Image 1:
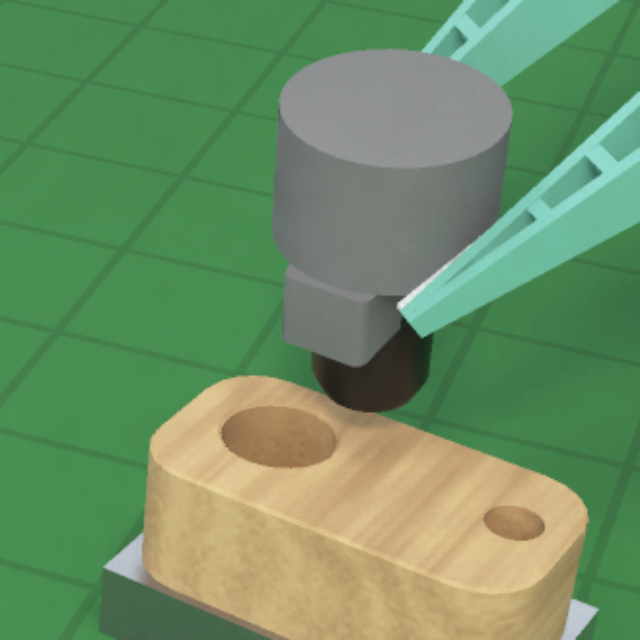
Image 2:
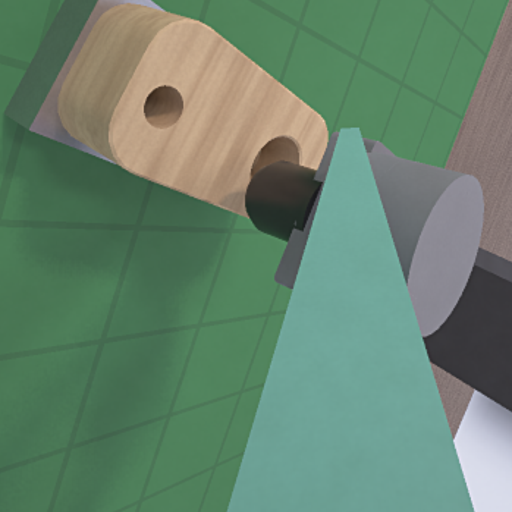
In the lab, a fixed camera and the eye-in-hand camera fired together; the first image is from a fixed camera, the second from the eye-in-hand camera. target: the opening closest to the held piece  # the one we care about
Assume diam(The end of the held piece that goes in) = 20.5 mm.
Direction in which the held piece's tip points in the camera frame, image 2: [-0.81, -0.25, 0.53]
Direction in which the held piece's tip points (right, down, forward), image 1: [0.02, 0.75, 0.67]
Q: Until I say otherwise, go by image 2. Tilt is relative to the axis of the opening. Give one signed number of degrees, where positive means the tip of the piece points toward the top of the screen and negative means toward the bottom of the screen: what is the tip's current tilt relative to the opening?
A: -6
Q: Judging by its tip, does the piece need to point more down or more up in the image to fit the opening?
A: up
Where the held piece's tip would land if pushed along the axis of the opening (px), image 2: (240, 180)
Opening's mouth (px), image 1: (279, 433)
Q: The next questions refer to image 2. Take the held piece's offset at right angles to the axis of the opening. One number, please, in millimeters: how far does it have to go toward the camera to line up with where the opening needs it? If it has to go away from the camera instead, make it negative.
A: -12 mm
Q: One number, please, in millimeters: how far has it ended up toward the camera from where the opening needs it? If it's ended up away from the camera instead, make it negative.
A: +12 mm
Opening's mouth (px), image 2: (277, 169)
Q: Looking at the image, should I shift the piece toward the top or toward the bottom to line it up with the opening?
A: Shift it toward the top of the image.
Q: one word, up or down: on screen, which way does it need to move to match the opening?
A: up
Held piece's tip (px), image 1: (368, 382)
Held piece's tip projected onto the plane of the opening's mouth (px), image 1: (361, 437)
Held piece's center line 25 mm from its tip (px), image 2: (339, 218)
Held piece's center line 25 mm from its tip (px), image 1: (380, 264)
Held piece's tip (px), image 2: (267, 194)
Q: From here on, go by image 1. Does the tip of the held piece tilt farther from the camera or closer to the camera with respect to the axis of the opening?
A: Farther
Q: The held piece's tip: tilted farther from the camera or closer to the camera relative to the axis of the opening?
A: Farther
